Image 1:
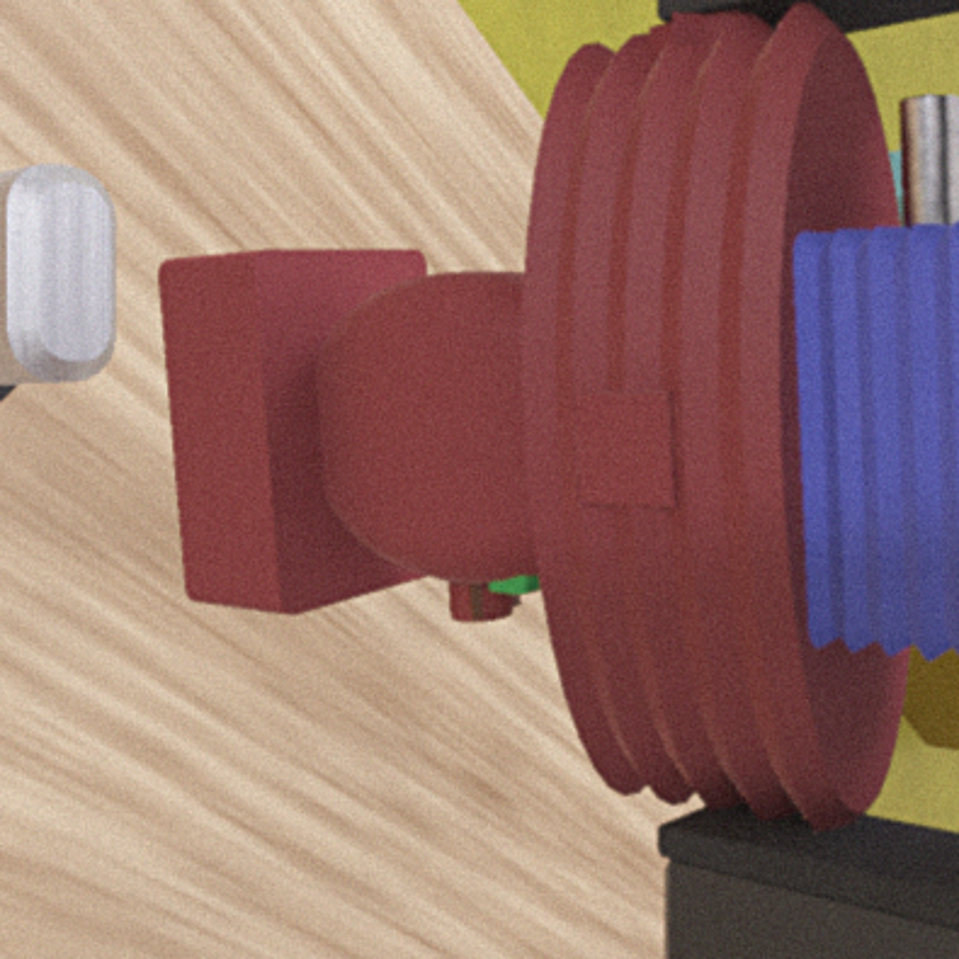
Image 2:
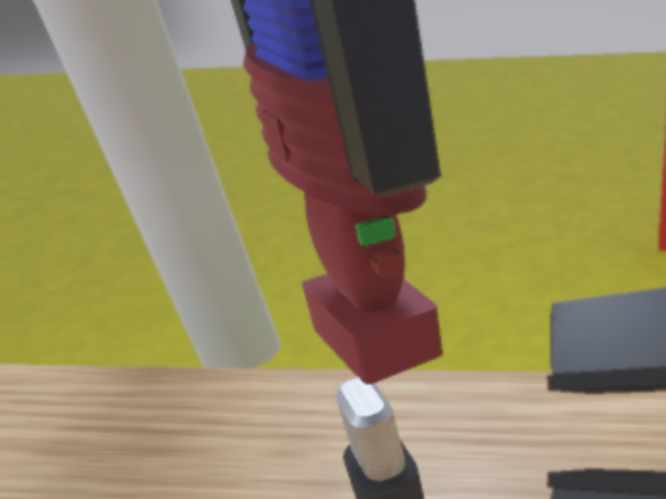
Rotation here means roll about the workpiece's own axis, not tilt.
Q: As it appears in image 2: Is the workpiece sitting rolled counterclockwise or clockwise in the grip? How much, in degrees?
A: Counterclockwise, 6°
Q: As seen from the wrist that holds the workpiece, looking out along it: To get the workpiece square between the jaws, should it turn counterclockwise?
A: No
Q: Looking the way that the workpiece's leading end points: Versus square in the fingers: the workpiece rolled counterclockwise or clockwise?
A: Counterclockwise
